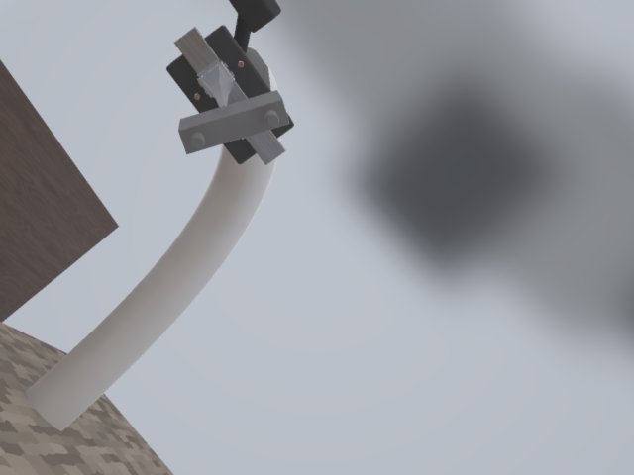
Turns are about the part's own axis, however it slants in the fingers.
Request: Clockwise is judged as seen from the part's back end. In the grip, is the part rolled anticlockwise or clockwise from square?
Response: anticlockwise

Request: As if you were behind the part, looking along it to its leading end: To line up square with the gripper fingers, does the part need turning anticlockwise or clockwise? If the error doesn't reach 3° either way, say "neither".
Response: clockwise

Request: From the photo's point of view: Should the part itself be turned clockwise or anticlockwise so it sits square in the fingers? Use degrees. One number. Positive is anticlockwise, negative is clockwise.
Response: 19

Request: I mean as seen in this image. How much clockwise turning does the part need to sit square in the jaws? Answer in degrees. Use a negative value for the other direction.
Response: -19
